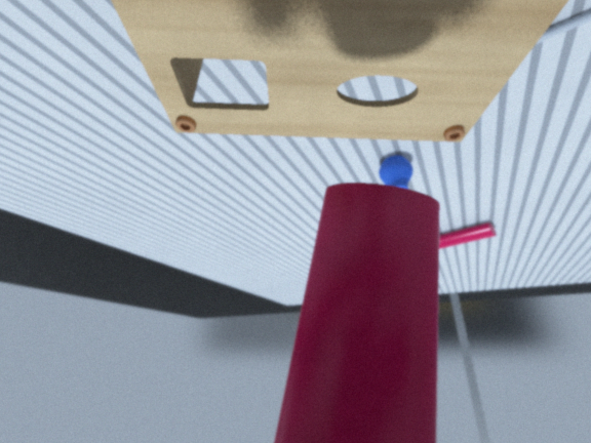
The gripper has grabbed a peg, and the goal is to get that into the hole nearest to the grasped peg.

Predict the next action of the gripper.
Tilt the peg's rear end 11.1° right, pivoting on its tip. Turn it 6.4° clockwise, as seen from its rear end. Shift the peg 2.6 mm right and 9.3 mm farther from the camera. Then push it straight in.

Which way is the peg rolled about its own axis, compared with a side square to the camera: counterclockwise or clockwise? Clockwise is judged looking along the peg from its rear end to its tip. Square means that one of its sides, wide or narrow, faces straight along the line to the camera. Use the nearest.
clockwise

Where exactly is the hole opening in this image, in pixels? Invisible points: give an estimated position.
(377, 92)

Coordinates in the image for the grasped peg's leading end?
(380, 198)

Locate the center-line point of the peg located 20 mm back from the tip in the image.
(370, 288)

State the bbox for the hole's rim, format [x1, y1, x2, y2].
[337, 75, 418, 107]

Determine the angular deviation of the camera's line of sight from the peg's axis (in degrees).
60.6

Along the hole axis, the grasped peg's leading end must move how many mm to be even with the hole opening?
41.9 mm

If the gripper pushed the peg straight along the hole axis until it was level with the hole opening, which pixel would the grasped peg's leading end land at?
(365, 69)

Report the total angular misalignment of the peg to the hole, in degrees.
11.3
